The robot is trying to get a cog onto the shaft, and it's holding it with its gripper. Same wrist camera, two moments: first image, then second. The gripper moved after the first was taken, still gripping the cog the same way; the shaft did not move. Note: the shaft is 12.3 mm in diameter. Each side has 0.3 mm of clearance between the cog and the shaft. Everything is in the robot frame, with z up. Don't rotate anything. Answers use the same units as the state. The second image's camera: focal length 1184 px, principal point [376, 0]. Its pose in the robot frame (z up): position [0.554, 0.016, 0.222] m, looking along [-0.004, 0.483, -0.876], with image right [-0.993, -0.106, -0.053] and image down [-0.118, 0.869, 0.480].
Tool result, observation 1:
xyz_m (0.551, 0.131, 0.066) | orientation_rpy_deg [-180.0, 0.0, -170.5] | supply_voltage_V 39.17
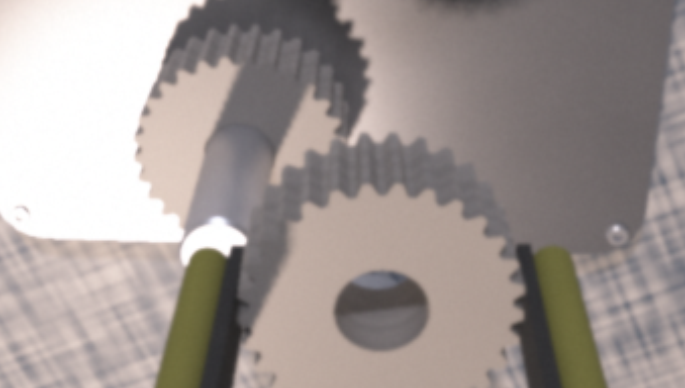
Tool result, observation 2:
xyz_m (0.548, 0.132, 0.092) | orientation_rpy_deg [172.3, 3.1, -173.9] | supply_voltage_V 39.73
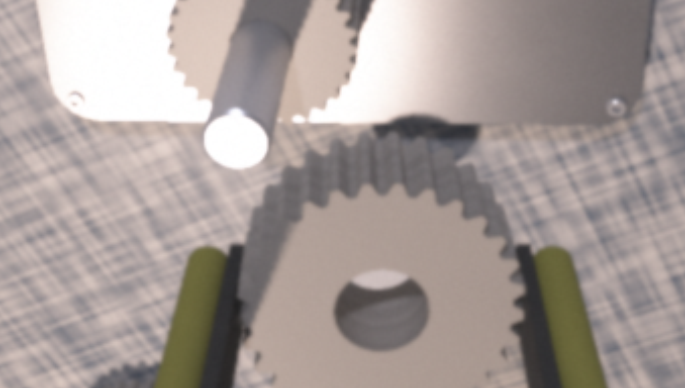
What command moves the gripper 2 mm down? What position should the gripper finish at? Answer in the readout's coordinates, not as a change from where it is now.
(0.548, 0.132, 0.090)
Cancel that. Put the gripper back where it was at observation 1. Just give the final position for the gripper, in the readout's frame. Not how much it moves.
(0.551, 0.131, 0.066)
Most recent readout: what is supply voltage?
39.73 V
